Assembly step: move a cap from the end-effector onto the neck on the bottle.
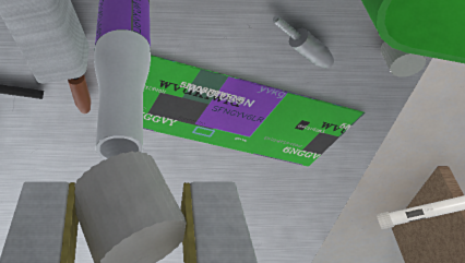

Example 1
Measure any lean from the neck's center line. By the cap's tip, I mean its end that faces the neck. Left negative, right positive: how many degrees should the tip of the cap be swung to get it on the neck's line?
24°

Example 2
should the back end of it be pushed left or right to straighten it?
left

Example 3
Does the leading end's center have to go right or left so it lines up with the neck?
Right

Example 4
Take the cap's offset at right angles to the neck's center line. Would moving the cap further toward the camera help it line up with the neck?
No

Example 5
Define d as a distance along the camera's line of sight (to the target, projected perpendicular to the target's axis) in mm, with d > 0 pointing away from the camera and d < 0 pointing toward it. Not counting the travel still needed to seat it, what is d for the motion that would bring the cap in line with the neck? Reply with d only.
17.0

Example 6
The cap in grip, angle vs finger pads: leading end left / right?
Left

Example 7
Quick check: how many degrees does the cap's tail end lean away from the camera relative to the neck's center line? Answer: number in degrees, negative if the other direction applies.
1

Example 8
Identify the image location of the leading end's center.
(113, 180)

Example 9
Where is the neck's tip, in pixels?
(119, 149)

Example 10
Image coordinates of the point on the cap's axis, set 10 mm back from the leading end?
(135, 230)

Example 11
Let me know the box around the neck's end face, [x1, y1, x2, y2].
[95, 135, 143, 163]

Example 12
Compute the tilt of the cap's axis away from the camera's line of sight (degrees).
62°

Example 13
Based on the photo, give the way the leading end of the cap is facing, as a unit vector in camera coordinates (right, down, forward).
[-0.41, -0.64, 0.65]

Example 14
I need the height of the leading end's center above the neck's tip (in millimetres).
18.6 mm

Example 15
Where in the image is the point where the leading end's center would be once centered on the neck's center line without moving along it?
(116, 226)

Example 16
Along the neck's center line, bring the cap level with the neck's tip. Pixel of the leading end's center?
(116, 101)
